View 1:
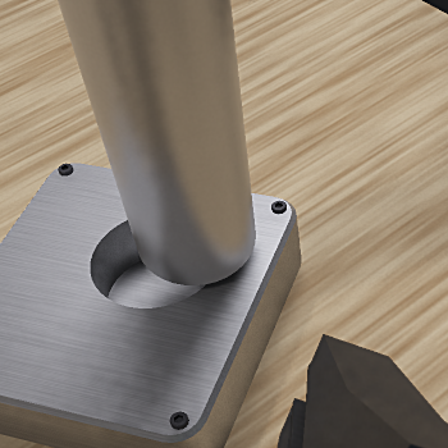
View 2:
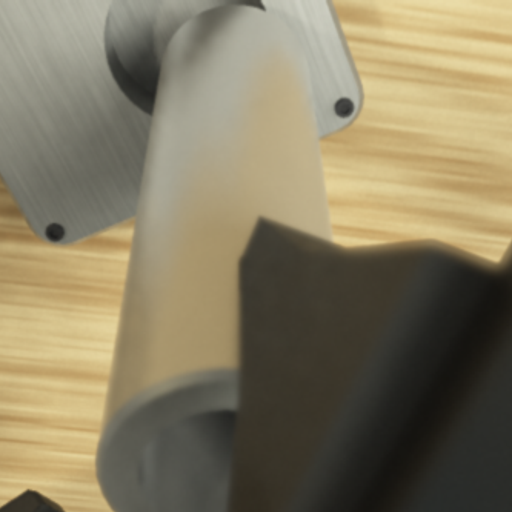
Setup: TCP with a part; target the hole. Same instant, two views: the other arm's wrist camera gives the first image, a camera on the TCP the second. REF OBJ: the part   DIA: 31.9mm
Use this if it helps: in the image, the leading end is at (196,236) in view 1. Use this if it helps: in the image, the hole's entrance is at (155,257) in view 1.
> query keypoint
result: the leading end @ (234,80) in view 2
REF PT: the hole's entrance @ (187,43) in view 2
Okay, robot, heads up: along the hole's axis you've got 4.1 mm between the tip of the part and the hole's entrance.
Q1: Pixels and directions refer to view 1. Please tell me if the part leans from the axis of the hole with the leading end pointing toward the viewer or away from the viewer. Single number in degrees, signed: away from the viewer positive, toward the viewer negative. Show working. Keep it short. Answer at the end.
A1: If it were straight, the part would be seen about 46° from end-on
It's seen about 40° from end-on
Its rear end leans 46 - 40 = 6° toward the viewer, so its leading end points away from the viewer
Answer: 6
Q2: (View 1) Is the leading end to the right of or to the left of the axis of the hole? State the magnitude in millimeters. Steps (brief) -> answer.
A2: Leading end at (196,236), hole at (155,257)
Gap along the axis ≈ 4.1 mm
Pushed straight in, it lands at (199,247)
Its miss has a component of 44.5 px to the right
Scale that way ≈ 3.71 px/mm
Offset = 44.5 / 3.71 = 12.0 mm
Answer: Right, 12.0 mm
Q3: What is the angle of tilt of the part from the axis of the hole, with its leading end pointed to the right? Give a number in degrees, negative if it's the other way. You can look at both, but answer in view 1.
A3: -1
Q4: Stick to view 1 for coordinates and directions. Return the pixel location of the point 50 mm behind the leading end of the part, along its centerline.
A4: (165,87)
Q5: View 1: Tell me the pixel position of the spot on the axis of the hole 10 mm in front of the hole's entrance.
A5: (147,230)
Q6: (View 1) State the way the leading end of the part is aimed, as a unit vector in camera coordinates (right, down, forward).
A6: [-0.01, 0.48, 0.88]
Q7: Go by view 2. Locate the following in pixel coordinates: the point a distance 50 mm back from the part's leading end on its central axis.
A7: (233,193)
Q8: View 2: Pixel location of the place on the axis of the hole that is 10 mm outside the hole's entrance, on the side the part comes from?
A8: (187,55)
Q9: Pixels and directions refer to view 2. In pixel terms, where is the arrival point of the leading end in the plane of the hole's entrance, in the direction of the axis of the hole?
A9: (233,75)
